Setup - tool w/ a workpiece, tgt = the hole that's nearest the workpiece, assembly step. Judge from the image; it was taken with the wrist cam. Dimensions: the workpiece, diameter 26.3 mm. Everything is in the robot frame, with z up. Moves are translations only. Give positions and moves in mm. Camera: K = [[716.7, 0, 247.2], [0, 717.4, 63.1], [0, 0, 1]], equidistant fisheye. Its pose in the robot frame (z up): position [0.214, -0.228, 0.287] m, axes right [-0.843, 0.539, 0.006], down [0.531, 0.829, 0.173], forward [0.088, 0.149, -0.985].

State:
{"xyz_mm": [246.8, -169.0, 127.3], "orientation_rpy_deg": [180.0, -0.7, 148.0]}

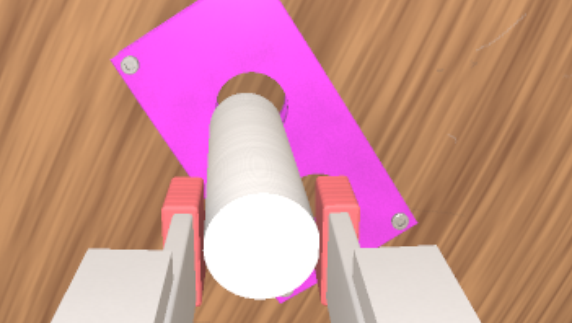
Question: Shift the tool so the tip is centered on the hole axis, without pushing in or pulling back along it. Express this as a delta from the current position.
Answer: [-5.0, -3.9, 0.0]

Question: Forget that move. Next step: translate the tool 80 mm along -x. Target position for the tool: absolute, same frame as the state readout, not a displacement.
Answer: [166.8, -169.0, 127.3]
